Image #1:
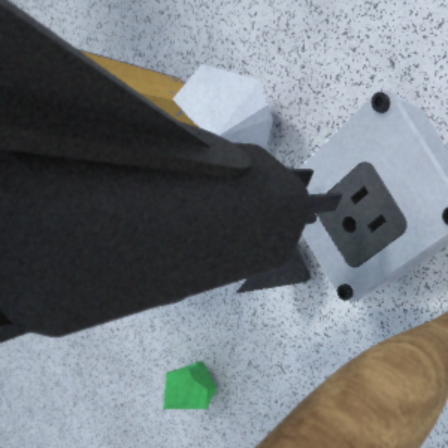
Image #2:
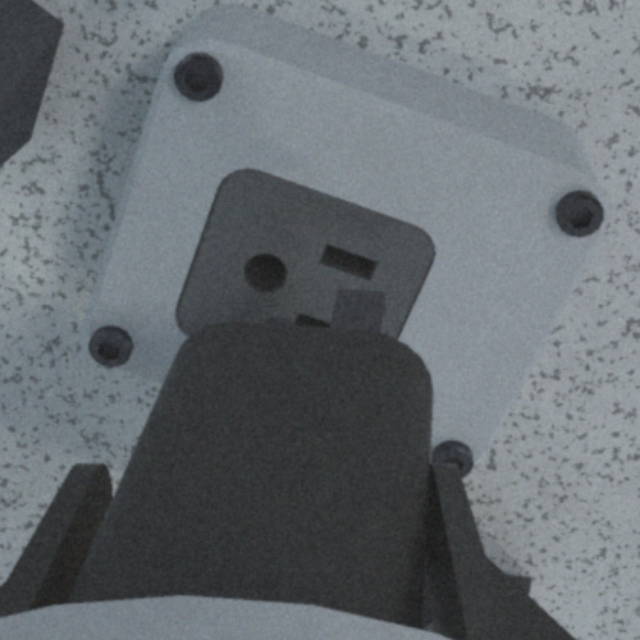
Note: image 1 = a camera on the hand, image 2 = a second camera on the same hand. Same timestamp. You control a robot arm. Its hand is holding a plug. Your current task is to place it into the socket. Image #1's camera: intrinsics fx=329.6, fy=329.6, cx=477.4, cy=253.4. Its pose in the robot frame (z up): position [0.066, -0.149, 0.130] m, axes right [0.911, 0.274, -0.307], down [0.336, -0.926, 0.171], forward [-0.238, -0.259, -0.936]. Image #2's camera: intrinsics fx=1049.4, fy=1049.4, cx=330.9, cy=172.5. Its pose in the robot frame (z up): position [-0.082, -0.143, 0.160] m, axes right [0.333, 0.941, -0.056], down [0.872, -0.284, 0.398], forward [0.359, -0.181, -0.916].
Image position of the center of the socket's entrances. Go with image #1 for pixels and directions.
[359, 216]

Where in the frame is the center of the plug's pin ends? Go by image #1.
[318, 202]

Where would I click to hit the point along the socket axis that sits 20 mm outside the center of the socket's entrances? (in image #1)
[320, 220]

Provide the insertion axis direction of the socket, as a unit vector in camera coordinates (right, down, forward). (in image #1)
[0.31, -0.17, 0.94]

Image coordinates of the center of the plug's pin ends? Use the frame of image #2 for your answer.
[323, 332]

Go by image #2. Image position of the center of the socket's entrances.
[302, 285]

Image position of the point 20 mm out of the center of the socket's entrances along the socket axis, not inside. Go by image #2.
[290, 359]

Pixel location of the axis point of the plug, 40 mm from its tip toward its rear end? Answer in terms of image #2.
[272, 557]

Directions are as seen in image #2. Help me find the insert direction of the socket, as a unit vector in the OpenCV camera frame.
[0.06, -0.40, 0.92]

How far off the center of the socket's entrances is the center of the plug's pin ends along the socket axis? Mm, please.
19 mm

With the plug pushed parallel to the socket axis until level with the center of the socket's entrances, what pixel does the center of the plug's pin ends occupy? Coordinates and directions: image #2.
[331, 262]

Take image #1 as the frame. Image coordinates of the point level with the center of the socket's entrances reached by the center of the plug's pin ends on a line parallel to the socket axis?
[356, 201]

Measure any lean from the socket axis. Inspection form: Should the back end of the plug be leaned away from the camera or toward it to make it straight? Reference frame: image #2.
The back end should be leaned 2° toward the camera.

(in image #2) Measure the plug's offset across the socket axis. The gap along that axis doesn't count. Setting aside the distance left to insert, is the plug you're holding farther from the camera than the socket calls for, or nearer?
Nearer

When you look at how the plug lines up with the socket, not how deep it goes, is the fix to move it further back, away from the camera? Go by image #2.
Yes

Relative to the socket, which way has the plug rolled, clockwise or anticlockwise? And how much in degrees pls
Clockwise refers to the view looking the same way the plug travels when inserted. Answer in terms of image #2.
anticlockwise, 20°

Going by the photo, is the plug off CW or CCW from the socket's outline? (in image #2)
It's off 20° CCW.
